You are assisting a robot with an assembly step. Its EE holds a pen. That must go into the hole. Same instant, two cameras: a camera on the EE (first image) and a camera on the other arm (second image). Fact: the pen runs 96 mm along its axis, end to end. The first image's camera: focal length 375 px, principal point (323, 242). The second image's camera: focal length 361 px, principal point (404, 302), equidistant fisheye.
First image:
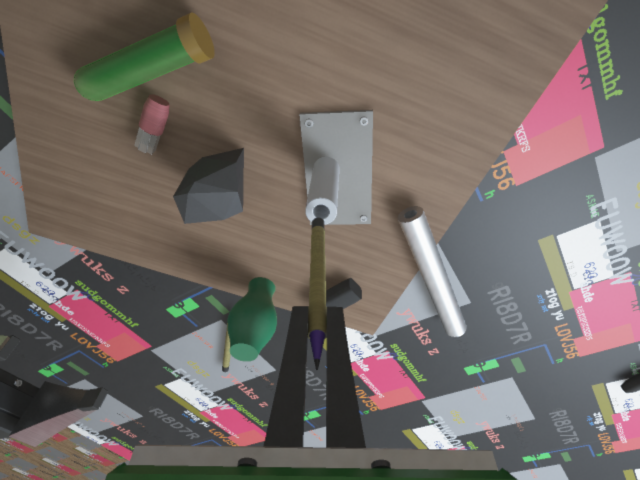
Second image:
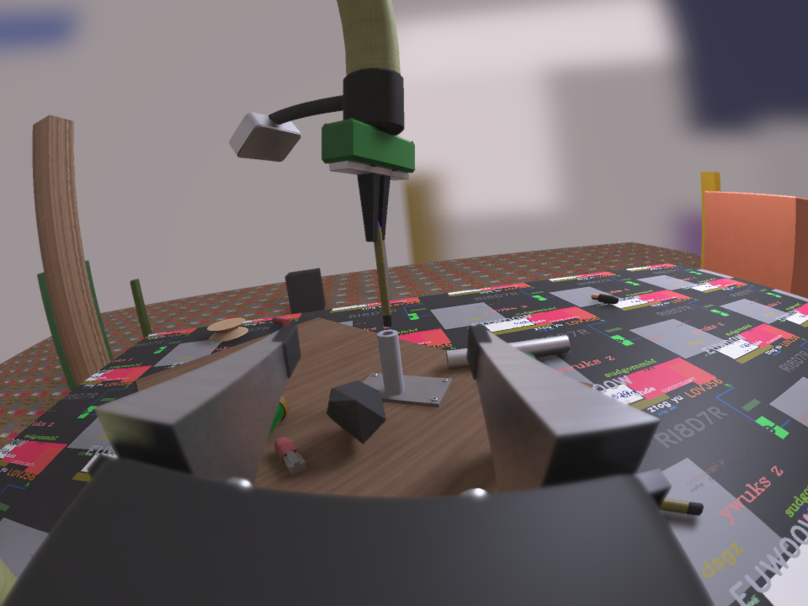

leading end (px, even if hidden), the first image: (318, 222)
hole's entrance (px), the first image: (321, 211)
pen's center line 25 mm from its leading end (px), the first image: (317, 248)
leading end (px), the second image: (388, 326)
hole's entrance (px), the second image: (387, 333)
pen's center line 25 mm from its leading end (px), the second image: (384, 296)
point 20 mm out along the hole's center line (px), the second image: (384, 310)
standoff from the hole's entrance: 6.7 mm
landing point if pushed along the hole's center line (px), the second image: (389, 333)
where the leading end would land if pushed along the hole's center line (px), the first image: (319, 215)
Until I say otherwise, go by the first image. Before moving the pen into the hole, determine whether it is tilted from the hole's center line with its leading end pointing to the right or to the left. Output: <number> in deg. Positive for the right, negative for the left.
-4
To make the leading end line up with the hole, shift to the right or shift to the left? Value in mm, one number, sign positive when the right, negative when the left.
0.9
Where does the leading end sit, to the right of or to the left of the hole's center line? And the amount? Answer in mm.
left, 0.9 mm
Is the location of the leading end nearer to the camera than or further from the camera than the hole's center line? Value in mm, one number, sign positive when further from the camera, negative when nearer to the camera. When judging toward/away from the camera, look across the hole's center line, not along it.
2.5
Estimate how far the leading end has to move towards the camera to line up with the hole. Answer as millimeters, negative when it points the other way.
2.5
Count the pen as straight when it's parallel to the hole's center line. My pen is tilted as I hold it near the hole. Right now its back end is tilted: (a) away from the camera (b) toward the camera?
b
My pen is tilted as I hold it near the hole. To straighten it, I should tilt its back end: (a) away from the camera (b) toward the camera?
a
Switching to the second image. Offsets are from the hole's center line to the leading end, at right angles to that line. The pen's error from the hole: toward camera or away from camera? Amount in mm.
Toward camera, 2.1 mm.
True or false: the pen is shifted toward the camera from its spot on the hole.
True
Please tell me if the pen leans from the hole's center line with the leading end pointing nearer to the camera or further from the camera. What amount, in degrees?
nearer, 4 deg
